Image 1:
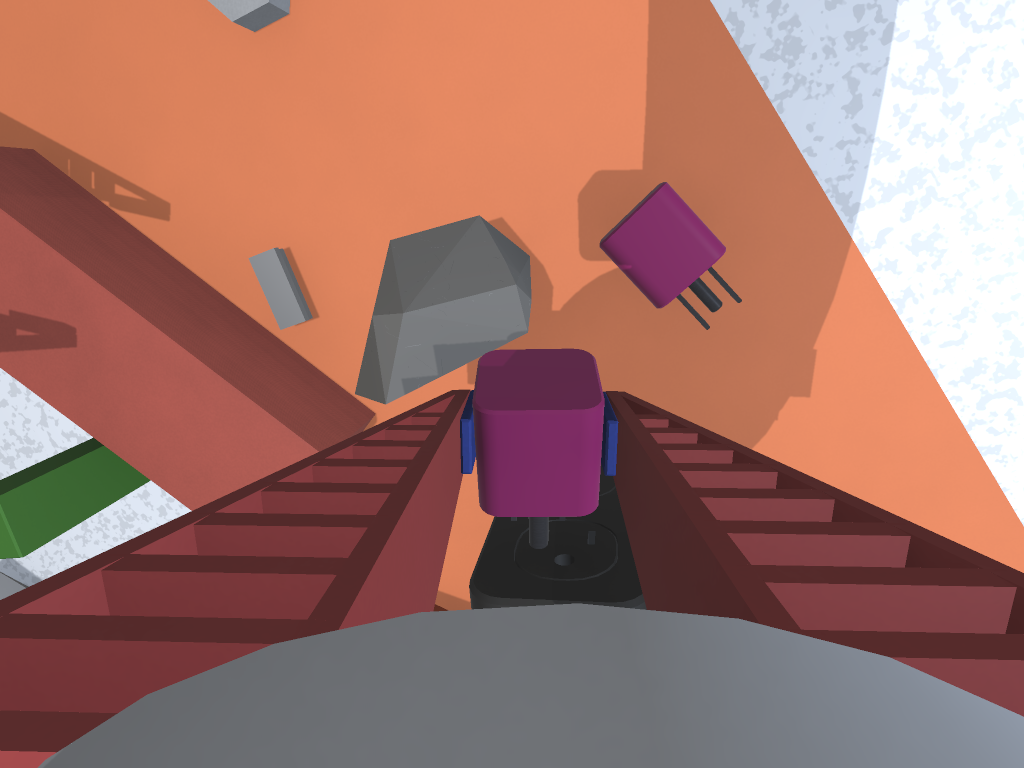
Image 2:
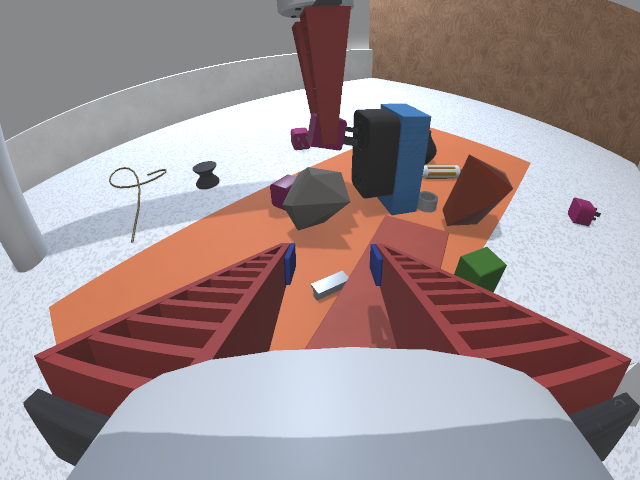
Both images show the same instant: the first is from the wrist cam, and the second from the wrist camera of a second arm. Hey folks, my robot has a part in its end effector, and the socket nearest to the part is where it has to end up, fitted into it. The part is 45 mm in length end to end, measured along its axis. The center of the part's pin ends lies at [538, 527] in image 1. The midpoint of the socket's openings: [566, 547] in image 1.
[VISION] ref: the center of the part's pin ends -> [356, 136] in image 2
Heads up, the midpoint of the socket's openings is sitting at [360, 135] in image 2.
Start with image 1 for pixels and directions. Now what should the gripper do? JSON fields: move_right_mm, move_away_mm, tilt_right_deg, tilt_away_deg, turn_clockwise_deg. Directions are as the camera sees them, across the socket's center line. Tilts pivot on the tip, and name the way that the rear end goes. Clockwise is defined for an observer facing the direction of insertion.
{"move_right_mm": 7.0, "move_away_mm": 0.6, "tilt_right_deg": -3, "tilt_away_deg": 13, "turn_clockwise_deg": 8}
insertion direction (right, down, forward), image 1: [0.07, 0.96, 0.28]
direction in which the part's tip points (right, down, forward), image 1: [0.03, 0.87, 0.50]
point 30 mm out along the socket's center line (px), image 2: [331, 137]
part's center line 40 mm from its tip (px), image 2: [316, 130]
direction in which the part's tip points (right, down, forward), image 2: [0.96, 0.06, 0.26]
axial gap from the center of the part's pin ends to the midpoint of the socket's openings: 6.6 mm
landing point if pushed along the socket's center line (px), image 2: [362, 136]
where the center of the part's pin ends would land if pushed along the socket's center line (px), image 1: [539, 549]
